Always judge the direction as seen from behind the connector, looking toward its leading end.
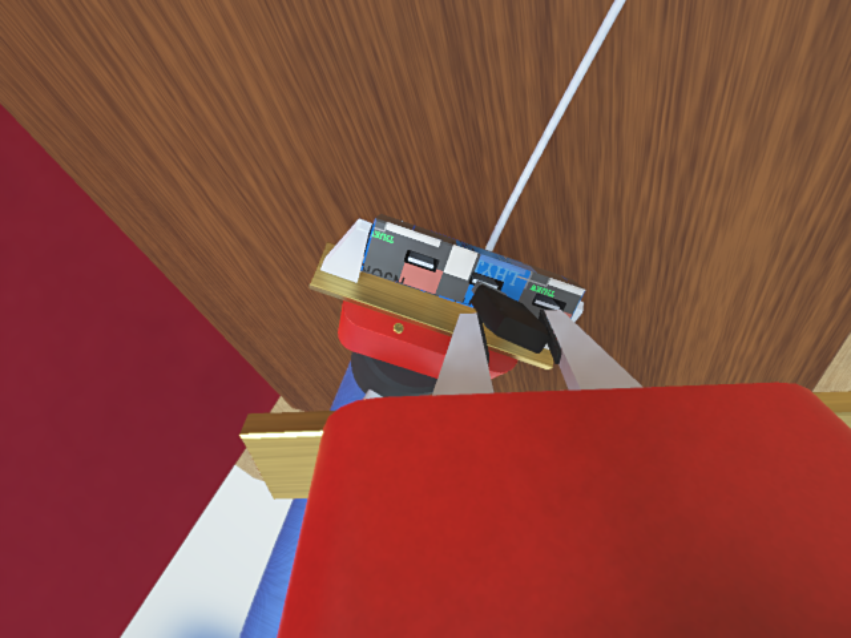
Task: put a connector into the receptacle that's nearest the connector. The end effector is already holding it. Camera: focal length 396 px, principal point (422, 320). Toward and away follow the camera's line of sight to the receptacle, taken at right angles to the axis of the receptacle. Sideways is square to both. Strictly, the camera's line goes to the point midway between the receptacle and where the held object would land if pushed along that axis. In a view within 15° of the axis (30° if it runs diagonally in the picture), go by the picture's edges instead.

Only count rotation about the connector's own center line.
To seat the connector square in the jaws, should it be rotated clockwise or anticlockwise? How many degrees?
Anticlockwise, 29.0°
